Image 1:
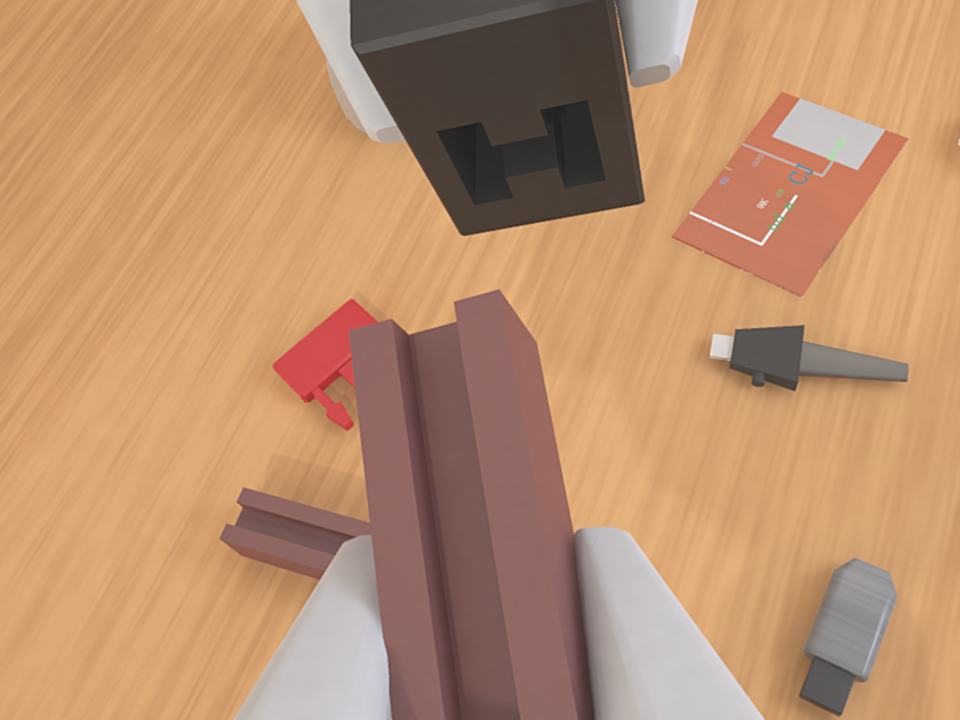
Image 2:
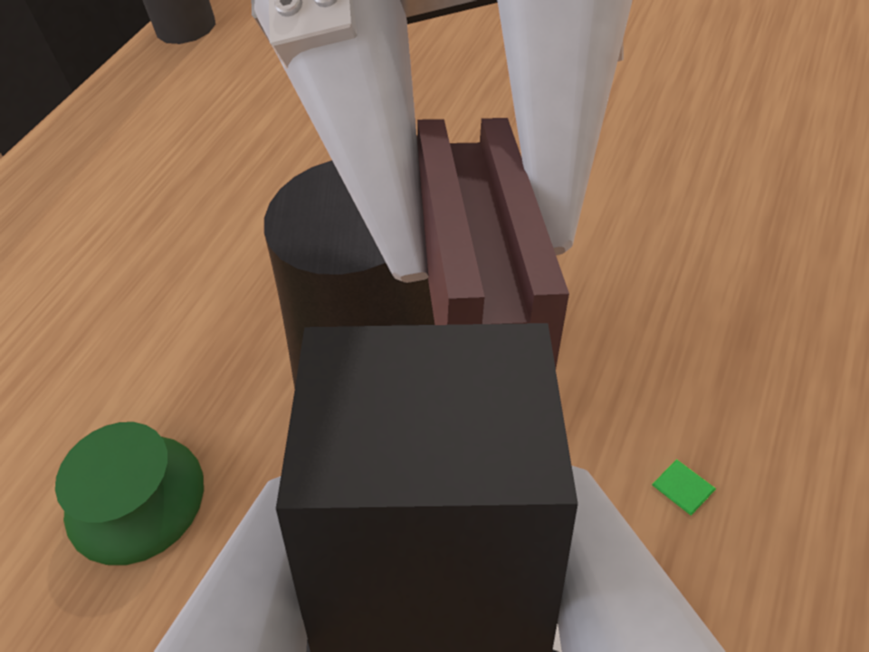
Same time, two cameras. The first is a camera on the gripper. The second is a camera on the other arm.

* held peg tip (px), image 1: [448, 337]
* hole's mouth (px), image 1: [525, 157]
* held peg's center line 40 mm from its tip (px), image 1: [499, 667]
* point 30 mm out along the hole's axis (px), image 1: [546, 367]
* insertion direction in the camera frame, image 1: [-0.07, -0.93, 0.35]
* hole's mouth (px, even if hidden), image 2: [431, 463]
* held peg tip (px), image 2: [504, 341]
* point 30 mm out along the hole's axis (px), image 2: [430, 321]
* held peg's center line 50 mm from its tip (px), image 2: [465, 179]
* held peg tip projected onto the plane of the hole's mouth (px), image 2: [516, 459]
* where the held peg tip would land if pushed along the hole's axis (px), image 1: [438, 171]
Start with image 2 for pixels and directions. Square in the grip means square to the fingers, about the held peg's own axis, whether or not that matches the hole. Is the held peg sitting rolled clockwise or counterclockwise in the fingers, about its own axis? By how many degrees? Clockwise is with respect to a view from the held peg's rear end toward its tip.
counterclockwise, 16°
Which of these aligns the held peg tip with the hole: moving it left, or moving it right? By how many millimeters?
left, 12.0 mm
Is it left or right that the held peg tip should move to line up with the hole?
left
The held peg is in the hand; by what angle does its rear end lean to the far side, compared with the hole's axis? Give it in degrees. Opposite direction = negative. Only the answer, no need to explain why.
0
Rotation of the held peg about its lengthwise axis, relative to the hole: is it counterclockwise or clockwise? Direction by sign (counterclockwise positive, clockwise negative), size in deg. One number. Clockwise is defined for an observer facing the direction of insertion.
+3
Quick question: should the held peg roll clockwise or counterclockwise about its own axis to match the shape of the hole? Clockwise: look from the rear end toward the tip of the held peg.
clockwise
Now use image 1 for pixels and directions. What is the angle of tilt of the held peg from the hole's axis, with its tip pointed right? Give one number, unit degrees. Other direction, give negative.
-5
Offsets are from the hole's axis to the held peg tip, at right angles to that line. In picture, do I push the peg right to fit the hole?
Yes
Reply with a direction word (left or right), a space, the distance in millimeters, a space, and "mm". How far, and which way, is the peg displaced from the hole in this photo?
left 11.9 mm
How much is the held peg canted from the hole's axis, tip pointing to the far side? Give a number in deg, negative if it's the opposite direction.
0
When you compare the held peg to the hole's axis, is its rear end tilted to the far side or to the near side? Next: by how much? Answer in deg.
0°
